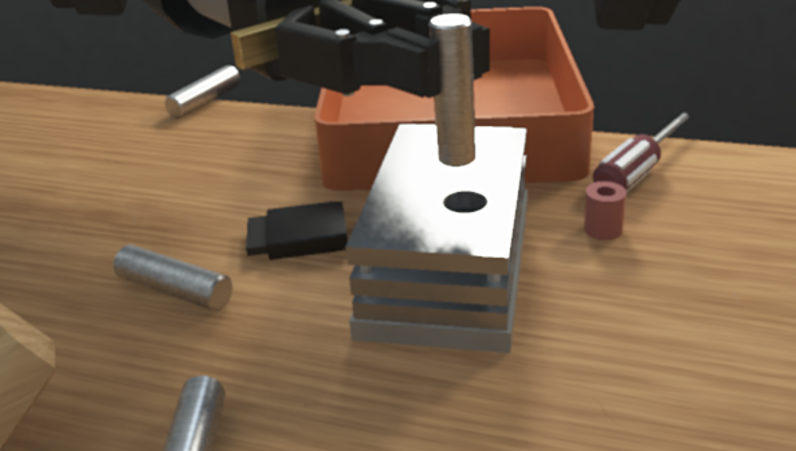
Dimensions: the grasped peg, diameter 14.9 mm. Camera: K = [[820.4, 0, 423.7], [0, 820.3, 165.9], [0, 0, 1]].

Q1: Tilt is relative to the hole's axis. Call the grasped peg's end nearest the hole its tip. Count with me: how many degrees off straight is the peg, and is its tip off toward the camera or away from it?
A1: 3 degrees, toward the camera.
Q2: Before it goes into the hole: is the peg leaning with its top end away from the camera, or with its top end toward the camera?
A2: away
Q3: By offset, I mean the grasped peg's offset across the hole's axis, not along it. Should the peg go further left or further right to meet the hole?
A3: right
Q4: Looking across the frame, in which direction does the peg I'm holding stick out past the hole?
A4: To the left.
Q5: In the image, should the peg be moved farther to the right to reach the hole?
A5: Yes
